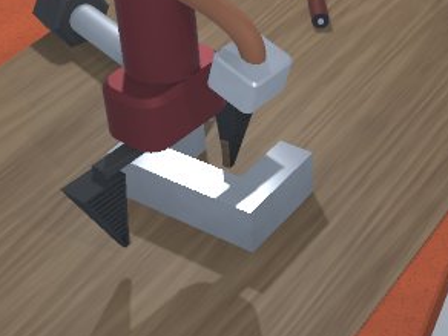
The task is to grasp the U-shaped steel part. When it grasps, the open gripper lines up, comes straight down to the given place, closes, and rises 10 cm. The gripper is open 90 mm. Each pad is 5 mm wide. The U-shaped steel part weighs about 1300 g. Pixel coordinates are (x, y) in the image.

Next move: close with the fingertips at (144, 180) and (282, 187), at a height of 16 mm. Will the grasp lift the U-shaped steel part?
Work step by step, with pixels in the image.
Way in: a finger hits the U-shaped steel part at (138, 164).
Answer: No
